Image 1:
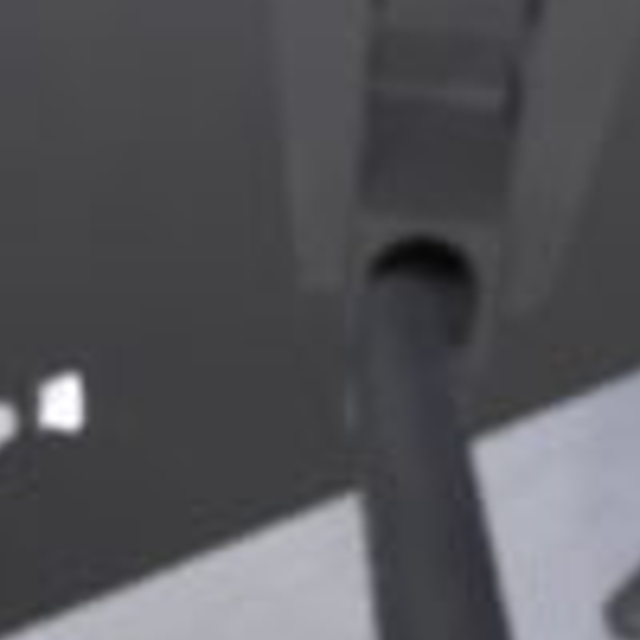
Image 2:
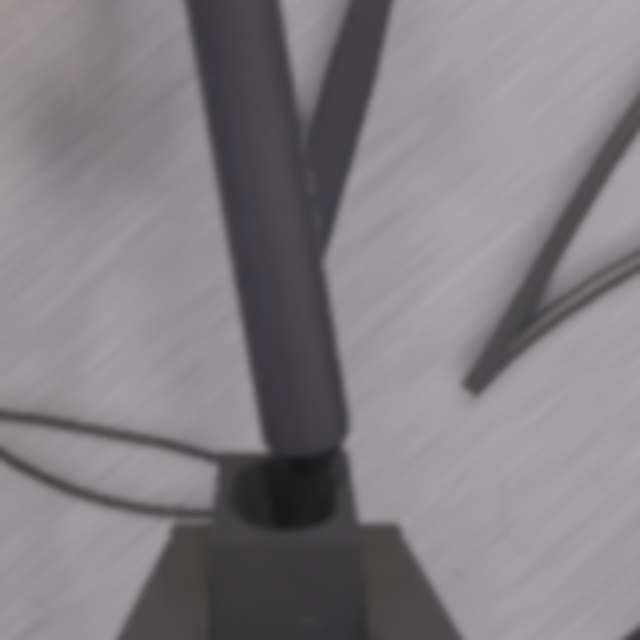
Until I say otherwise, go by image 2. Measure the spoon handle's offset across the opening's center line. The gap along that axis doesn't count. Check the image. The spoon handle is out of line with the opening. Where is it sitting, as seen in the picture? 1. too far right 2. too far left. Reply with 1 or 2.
1

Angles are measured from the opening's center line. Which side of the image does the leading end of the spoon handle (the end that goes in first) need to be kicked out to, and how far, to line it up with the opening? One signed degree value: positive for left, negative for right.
8°

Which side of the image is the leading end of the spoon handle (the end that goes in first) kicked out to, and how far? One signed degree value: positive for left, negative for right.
-8°
